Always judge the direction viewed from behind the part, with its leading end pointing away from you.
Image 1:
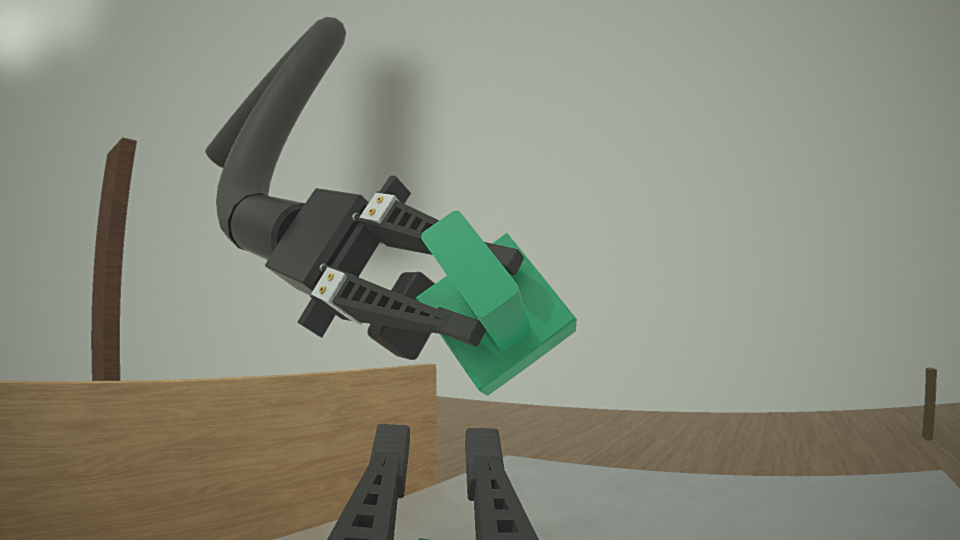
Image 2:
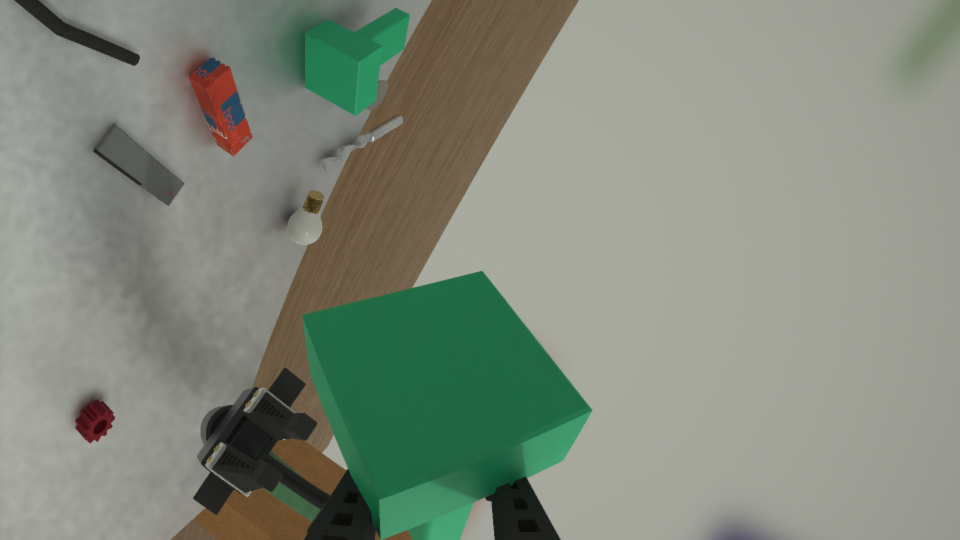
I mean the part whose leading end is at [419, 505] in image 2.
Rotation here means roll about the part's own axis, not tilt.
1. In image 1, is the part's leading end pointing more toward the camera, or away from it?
Toward
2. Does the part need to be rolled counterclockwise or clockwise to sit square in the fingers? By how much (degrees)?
Clockwise, 28°
